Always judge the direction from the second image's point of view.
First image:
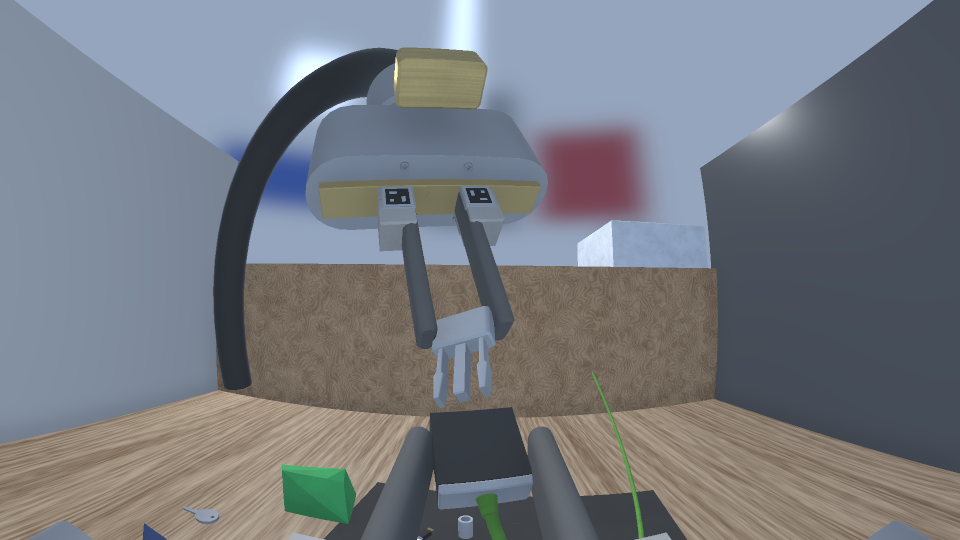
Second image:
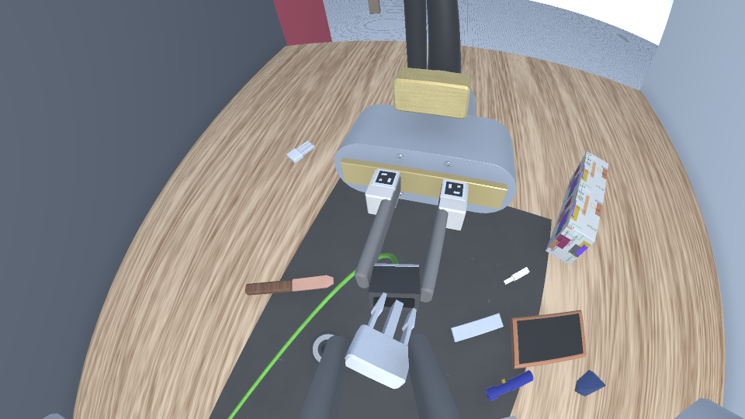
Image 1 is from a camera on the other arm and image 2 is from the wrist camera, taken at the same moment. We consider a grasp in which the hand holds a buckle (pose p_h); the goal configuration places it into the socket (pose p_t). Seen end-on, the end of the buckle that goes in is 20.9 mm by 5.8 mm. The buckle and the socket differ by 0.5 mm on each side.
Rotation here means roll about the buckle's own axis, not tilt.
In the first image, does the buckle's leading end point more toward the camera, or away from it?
Toward

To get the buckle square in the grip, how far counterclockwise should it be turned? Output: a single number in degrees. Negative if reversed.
26
